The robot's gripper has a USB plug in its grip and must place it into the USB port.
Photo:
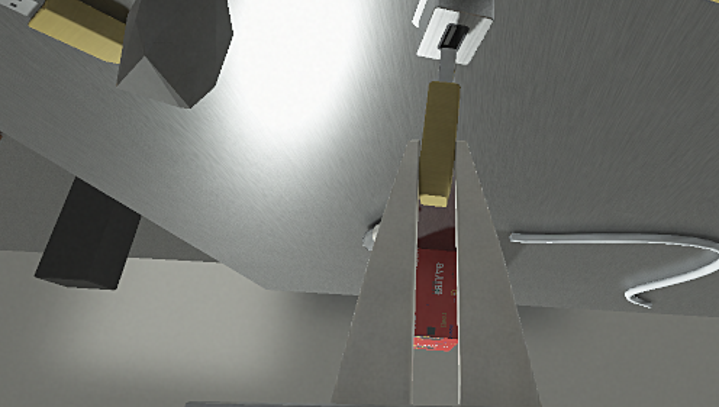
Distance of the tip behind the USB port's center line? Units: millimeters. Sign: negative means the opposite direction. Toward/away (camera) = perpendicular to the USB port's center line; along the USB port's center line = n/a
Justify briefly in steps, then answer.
Tip at (448, 56), USB port at (452, 38)
Gap along the axis ≈ 6.7 mm
Pushed straight in, it lands at (449, 39)
Its miss has a component of 0.7 px away from the viewer
Scale that way ≈ 1.96 px/mm
Offset = 0.7 / 1.96 = 0.4 mm
Answer: 0.4

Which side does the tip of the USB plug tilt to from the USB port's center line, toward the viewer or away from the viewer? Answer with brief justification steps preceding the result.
If it were straight, the USB plug would be seen about 55° from end-on
It's seen about 64° from end-on
Its rear end leans 64 - 55 = 9° away from the viewer, so its tip points toward the viewer
Answer: toward

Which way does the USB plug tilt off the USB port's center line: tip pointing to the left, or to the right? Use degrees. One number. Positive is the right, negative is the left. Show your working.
Tip at (448, 56)
30 mm back along its center line: (438, 152)
If it were straight, that would be at (443, 147)
The difference has a component of 5.0 px to the left
At about 3.6 px/mm, that's 5.0 / 3.6 = 1.4 mm
Its rear end leans asin(1.4 / 30) = 3° that way, so its tip points to the right
Answer: 3

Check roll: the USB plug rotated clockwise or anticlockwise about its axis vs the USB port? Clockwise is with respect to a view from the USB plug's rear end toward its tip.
anticlockwise

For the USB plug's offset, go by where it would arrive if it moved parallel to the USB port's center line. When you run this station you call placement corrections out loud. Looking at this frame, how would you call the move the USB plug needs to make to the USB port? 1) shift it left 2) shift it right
2

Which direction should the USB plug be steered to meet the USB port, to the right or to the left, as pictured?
It should be steered to the right.
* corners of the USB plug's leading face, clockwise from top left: (441, 47), (456, 48), (456, 66), (441, 64)
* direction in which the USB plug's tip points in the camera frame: [0.11, -0.93, 0.35]
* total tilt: 9°
